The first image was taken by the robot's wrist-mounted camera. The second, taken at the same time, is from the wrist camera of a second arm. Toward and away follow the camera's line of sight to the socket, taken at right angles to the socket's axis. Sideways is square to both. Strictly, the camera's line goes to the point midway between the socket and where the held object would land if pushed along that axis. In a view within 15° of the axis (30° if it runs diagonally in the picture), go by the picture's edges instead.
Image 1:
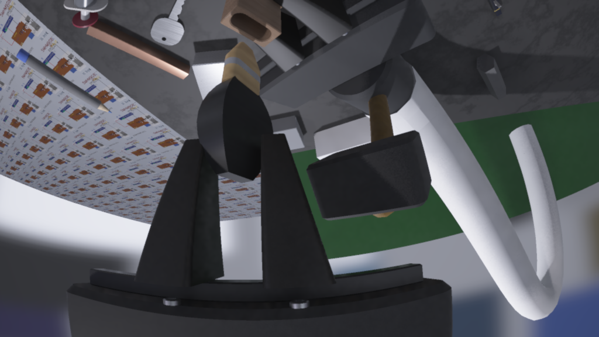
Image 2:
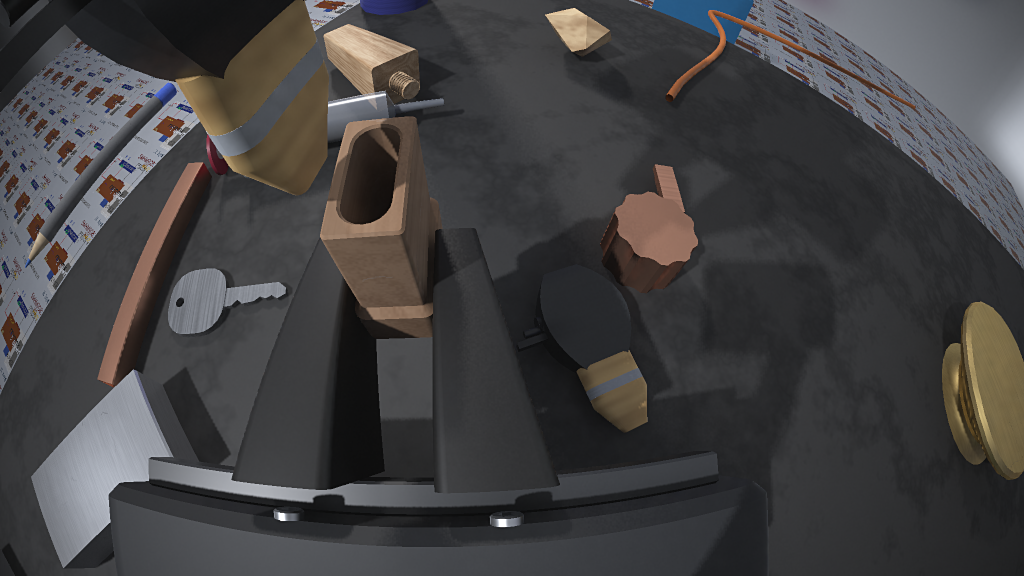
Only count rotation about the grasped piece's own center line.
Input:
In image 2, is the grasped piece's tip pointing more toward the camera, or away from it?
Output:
Away

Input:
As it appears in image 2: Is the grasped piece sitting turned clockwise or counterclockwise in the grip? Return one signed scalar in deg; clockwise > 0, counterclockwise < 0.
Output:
-29.4

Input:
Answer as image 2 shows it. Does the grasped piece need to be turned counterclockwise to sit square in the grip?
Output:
No

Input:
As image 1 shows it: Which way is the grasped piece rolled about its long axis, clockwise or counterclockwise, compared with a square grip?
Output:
Counterclockwise
